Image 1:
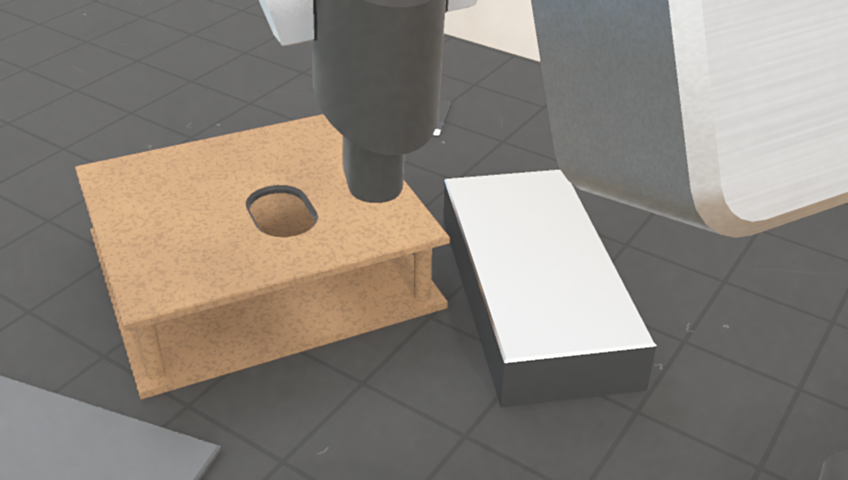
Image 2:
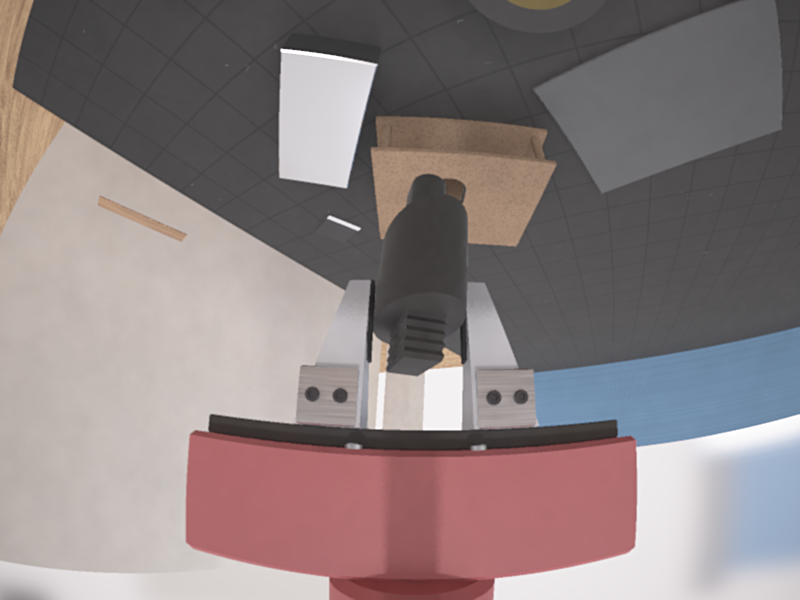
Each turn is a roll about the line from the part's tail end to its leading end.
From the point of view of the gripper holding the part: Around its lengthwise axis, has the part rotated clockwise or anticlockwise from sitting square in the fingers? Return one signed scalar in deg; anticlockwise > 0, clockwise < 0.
-12.5
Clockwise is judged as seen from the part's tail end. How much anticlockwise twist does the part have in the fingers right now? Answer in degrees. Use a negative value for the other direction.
-12.5
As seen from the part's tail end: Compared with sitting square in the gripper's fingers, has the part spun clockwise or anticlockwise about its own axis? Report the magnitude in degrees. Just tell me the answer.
clockwise, 12.5°
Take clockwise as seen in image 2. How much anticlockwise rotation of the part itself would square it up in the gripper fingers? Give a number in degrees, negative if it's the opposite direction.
12.5
